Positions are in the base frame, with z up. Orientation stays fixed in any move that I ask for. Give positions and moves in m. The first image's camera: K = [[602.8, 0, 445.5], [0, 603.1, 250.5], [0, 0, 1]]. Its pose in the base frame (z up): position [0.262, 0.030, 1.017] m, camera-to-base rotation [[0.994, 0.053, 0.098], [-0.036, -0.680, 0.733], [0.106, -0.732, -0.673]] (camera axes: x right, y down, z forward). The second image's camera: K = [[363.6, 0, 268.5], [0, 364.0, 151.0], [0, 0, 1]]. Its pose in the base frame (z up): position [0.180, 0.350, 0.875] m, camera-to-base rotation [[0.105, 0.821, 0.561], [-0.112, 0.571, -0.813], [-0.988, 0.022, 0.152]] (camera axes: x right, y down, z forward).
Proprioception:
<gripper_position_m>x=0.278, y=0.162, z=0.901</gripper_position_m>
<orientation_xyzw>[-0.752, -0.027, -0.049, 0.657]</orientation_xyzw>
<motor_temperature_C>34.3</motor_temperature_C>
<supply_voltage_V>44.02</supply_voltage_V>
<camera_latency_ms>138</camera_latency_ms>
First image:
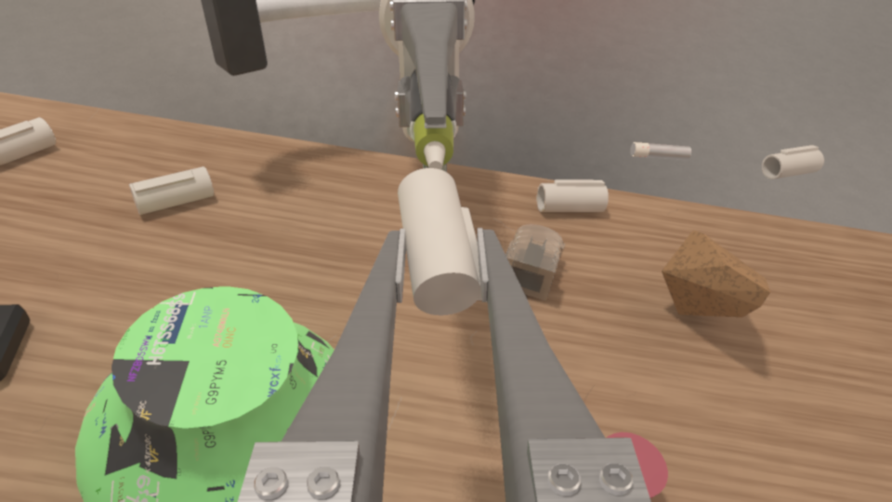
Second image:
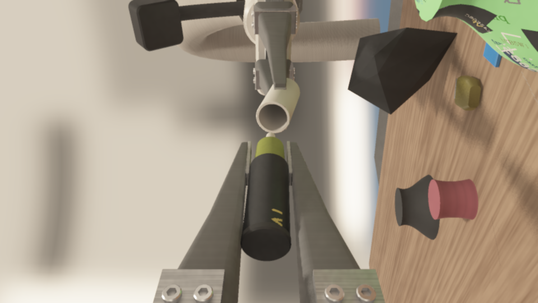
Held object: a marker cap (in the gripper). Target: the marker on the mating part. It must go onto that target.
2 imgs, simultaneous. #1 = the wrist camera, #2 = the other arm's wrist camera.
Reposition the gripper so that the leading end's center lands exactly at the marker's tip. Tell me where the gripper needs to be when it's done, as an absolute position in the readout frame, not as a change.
x=0.281, y=0.175, z=0.901

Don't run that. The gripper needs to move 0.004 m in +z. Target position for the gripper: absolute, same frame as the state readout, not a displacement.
x=0.278, y=0.162, z=0.905
